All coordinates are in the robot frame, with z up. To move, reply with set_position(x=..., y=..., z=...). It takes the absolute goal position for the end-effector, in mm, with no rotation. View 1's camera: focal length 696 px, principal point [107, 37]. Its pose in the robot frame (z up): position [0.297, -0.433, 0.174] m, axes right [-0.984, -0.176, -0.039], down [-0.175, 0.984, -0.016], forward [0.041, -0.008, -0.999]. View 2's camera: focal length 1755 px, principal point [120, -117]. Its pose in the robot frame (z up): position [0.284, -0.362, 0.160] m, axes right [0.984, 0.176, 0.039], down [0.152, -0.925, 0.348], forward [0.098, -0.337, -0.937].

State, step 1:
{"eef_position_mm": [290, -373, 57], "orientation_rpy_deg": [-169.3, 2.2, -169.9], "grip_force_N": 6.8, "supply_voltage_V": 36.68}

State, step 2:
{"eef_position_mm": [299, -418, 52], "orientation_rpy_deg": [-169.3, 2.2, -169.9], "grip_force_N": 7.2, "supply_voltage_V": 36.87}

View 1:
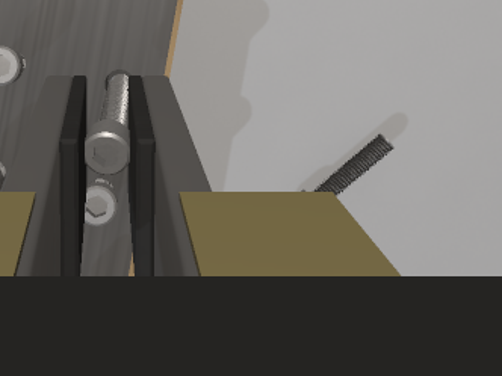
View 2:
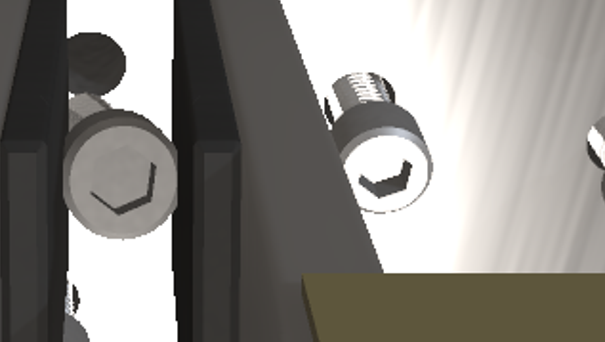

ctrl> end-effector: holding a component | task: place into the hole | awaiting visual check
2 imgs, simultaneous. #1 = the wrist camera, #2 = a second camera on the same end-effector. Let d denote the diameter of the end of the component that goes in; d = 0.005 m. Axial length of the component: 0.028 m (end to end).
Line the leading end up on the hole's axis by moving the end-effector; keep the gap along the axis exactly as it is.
set_position(x=299, y=-418, z=52)
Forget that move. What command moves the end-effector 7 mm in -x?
set_position(x=292, y=-418, z=52)
